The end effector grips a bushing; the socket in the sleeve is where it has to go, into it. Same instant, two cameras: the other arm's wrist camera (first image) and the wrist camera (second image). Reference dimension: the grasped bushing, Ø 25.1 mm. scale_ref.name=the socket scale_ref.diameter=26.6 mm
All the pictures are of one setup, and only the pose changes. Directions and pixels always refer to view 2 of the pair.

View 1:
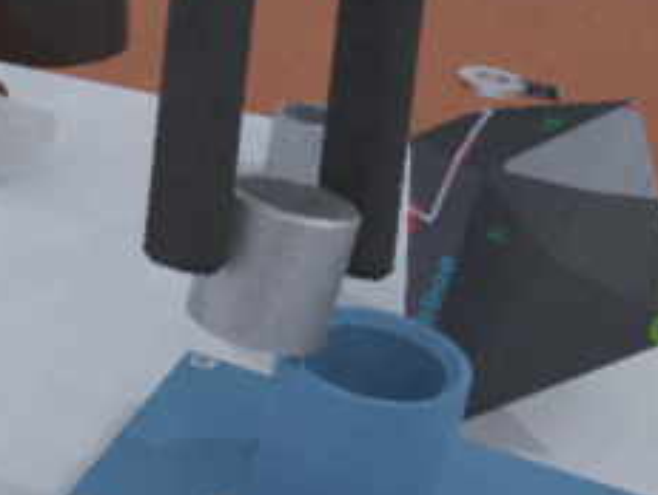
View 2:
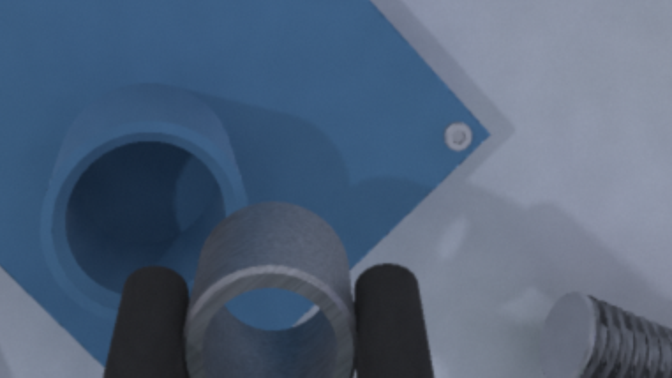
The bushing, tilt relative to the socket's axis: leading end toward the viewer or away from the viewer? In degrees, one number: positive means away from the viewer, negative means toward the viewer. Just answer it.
-2
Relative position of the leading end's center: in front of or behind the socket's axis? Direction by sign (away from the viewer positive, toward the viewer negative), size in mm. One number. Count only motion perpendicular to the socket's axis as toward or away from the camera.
11
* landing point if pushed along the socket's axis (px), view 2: (270, 264)

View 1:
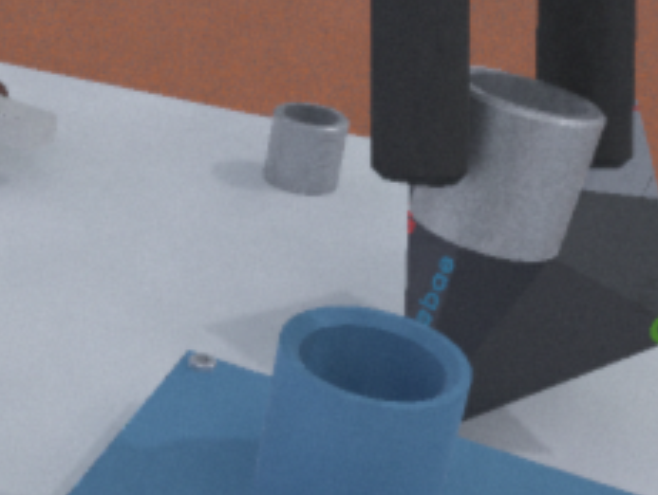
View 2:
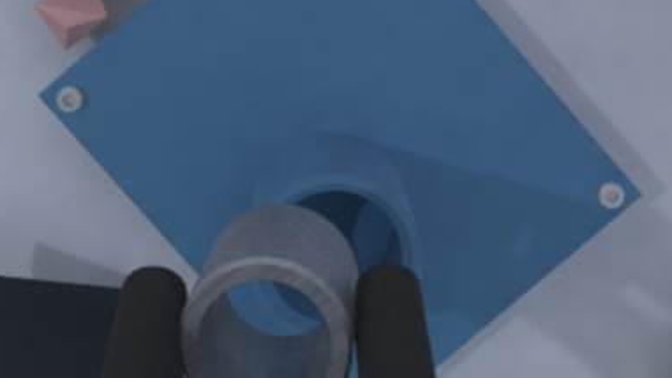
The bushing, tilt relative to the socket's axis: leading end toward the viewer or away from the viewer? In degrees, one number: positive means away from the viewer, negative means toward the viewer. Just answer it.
1
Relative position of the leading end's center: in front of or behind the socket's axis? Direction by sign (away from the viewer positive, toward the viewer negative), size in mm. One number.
-9
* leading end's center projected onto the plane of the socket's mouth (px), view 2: (284, 218)

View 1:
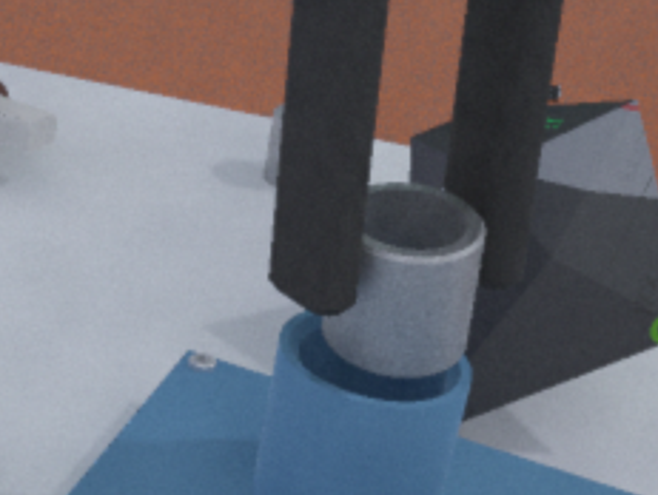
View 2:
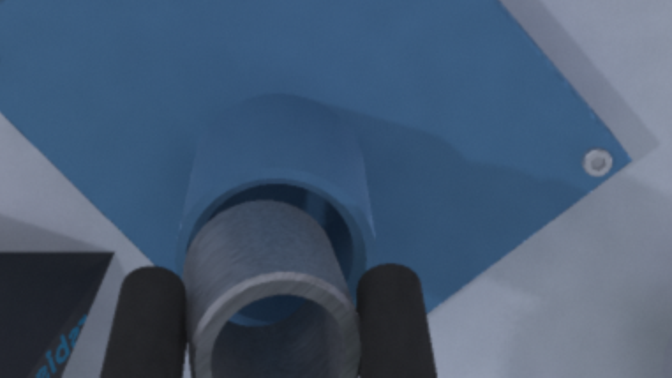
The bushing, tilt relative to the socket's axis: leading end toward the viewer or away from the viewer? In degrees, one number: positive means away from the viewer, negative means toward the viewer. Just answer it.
4
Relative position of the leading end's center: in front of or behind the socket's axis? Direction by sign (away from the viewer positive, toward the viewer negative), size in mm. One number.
-1
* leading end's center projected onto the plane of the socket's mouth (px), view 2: (260, 257)
